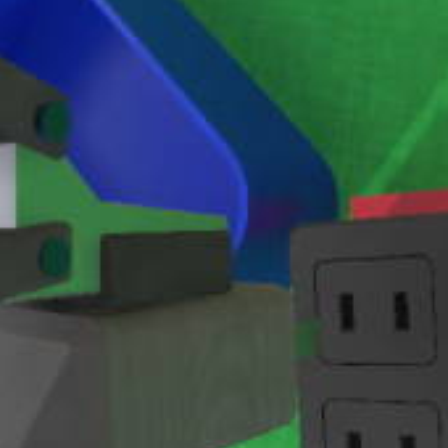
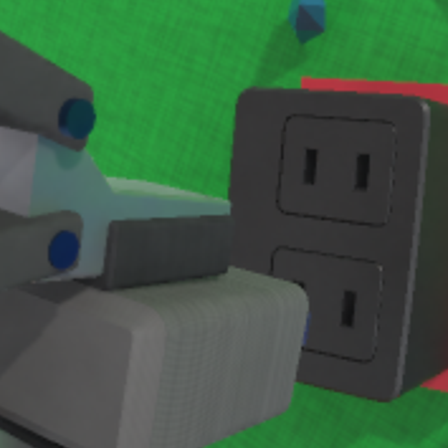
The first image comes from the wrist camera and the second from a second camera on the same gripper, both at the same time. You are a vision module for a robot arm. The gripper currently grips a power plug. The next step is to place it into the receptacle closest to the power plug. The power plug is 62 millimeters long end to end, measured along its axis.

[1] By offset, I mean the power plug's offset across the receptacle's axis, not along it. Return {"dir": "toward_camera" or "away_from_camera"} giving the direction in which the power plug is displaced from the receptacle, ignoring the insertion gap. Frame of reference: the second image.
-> {"dir": "toward_camera"}
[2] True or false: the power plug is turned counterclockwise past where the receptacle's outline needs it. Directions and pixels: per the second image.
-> False
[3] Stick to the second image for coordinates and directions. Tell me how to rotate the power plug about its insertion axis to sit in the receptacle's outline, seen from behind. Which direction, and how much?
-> Counterclockwise, 4 degrees
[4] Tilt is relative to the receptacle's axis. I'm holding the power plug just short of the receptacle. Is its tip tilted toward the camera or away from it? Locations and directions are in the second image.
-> Away from the camera.
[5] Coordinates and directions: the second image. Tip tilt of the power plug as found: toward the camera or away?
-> As found, the tip is tilted 3° away from the camera.
